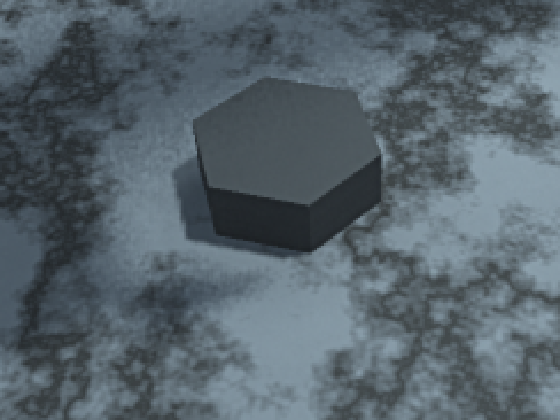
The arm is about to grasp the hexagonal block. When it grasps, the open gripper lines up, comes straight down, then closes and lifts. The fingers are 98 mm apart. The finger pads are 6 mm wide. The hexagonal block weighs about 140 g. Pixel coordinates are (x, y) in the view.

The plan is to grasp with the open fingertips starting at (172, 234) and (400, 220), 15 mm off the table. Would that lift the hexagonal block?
No.
